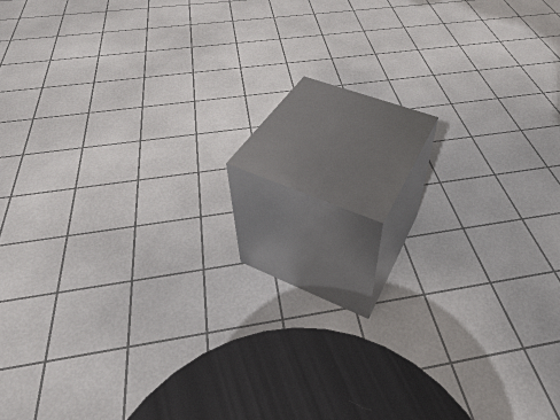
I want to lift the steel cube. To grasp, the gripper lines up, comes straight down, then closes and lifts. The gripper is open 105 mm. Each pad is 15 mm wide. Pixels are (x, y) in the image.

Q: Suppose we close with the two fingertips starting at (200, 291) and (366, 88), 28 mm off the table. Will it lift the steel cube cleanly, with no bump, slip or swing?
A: Yes.
